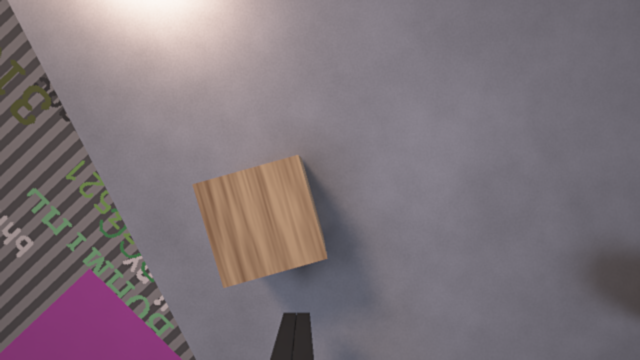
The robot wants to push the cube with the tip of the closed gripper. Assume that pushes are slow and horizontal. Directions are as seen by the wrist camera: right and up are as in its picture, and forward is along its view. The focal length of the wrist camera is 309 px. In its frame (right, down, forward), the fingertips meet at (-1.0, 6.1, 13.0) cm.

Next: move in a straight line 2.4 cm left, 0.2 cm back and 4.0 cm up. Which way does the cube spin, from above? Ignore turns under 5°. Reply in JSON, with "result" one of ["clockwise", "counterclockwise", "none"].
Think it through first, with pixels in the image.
The push goes from (296, 323) to (237, 229).
In the image, it goes mostly up.
The center of mass is at (268, 213). Projected to the push's height, it's at (264, 217).
The push's line passes left of the center of mass.
Pushing up, left of the center of mass, turns it clockwise.
Answer: {"result": "clockwise"}
